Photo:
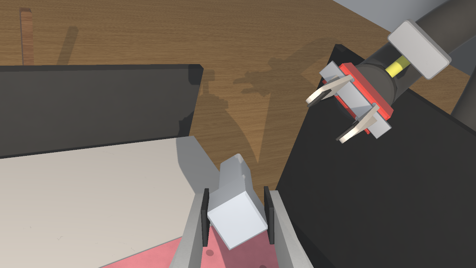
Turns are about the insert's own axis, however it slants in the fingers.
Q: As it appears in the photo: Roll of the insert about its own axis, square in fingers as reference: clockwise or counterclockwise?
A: Counterclockwise
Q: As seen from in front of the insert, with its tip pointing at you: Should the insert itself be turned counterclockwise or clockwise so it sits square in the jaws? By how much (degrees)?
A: Counterclockwise, 29°
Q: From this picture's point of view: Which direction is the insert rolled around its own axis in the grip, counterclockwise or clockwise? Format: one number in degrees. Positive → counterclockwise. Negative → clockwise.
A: +29
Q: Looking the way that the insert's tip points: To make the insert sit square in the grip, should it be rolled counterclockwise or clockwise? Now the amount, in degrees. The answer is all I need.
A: Clockwise, 29°
